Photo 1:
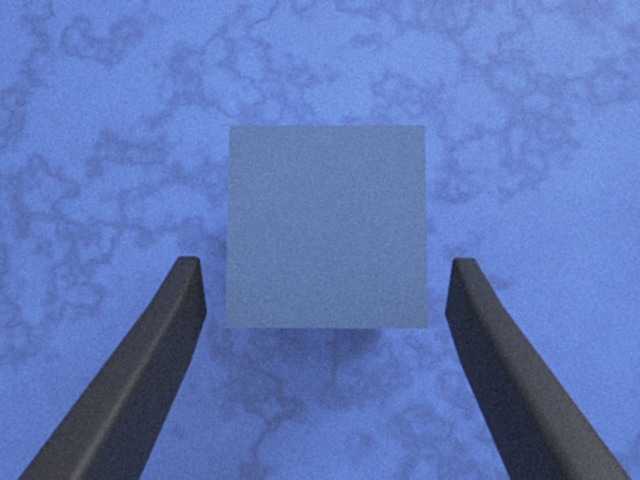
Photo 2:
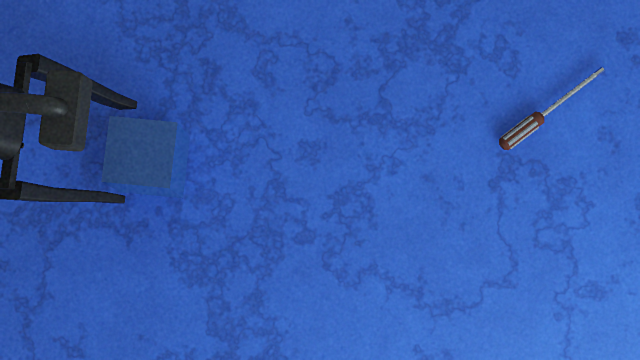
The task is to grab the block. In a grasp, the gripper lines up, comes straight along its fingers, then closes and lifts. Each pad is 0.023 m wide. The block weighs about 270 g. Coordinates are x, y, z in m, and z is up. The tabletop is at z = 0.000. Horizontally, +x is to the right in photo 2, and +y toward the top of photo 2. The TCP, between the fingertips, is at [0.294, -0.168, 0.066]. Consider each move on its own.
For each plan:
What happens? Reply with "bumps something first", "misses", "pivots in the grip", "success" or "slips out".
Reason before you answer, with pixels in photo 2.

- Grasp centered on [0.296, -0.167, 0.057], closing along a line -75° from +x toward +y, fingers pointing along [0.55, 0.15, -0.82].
Open fingertips: [115, 111] and [136, 193]
Their height above the table: 0.057 m
Way in: clear.
The fingers overlap it by 0.032 m from their tips.
Width at the pads: 0.067 m
Once gripped, the pads press on it about 10° from head-on.
Weight: about 270 g
Center of mass: [147, 158]
The pads can hold that.
Answer: success

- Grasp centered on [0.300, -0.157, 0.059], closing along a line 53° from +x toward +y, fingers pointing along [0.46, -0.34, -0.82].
Open fingertips: [103, 175] and [157, 107]
Their height above the table: 0.059 m
Way in: a finger hits the block at [104, 177].
Answer: bumps something first

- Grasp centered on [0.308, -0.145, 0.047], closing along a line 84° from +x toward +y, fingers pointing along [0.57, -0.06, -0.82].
Open fingertips: [136, 172] and [147, 89]
Their height above the table: 0.047 m
Way in: a finger hits the block at [103, 165].
Answer: bumps something first

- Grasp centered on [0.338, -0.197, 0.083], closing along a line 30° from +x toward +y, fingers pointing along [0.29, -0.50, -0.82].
Open fingertips: [128, 203] and [206, 158]
Their height above the table: 0.083 m
Way in: clear.
The fingers overlap it by 0.006 m from their tips.
They meet a corner or a slope.
That's too steep for friction to hold.
Answer: slips out

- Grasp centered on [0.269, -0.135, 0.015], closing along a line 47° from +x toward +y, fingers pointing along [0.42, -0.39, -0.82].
Open fingertips: [79, 155] and [136, 96]
Their height above the table: 0.015 m
Way in: clear.
Between the pads: nothing. They close 0.005 m to the side of it.
Answer: misses
